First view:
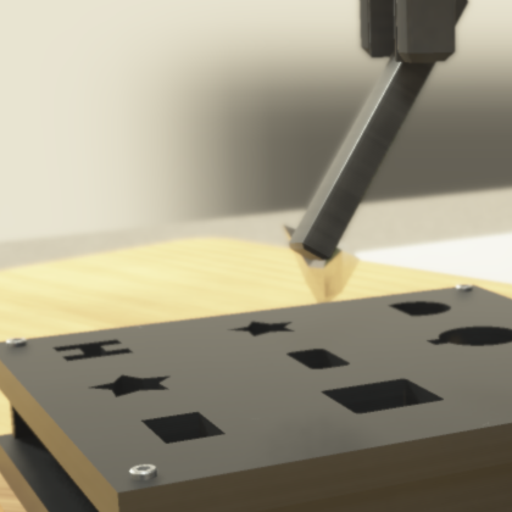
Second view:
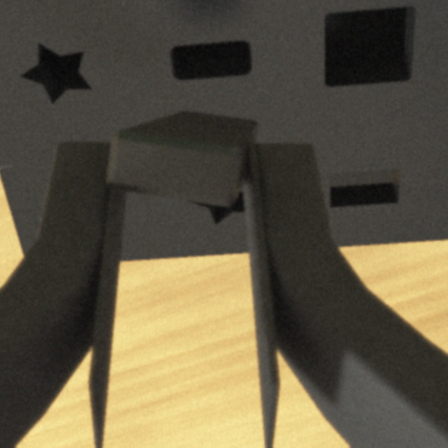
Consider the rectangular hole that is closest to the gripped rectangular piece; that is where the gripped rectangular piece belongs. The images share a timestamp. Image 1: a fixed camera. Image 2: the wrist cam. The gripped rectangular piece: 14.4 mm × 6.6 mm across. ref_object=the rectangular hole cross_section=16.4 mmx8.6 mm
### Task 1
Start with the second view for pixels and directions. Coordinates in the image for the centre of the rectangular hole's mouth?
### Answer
[211, 60]

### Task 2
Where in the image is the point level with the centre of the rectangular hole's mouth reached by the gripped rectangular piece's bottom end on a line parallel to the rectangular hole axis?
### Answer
[214, 67]

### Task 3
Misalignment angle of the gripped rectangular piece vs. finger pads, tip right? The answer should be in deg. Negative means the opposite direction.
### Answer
7

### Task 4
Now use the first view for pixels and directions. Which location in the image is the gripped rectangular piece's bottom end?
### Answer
[306, 254]

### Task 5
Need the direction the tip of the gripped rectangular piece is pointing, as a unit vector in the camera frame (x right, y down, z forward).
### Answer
[-0.45, 0.88, -0.16]

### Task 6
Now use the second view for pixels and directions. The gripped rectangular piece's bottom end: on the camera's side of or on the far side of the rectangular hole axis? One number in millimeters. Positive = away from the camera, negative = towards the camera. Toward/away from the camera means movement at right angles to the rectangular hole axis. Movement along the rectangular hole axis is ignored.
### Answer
2

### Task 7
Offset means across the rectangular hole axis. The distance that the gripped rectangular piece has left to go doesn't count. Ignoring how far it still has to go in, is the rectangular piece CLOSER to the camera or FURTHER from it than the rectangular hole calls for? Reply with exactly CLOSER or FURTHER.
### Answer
FURTHER

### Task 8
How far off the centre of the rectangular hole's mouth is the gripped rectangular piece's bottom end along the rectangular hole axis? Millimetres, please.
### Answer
22 mm

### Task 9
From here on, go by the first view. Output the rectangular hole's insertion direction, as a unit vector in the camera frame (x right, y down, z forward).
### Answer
[0.00, 0.98, 0.21]

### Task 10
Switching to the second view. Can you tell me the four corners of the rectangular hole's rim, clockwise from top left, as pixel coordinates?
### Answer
[169, 46], [250, 39], [252, 74], [173, 81]

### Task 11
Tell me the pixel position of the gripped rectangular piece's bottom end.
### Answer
[217, 132]

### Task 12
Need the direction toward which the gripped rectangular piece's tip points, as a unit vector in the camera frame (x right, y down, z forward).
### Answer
[0.12, -0.01, 0.99]

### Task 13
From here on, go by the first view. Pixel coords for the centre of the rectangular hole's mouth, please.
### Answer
[317, 358]

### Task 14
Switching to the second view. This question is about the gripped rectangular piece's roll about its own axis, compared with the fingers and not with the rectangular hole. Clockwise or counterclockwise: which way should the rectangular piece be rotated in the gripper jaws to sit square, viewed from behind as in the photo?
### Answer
Counterclockwise

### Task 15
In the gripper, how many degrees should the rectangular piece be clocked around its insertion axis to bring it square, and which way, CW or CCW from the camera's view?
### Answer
7° CCW

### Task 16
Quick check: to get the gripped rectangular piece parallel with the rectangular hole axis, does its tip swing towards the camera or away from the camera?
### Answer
towards

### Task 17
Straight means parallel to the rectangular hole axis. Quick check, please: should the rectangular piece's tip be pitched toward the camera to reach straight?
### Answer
Yes

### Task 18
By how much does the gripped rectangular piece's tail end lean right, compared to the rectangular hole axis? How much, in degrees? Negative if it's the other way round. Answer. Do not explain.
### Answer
-5

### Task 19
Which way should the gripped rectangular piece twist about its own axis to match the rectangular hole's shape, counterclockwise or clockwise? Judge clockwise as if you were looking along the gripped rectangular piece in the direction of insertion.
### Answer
counterclockwise

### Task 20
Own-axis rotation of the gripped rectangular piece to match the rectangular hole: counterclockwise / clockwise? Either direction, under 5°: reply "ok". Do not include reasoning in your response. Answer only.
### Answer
counterclockwise

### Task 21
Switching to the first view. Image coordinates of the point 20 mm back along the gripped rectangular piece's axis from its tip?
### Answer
[353, 168]

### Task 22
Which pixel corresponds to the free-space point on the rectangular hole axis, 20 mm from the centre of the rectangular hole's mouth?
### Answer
[314, 262]

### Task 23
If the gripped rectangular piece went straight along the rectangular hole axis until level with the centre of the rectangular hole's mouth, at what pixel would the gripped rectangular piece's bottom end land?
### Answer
[311, 360]
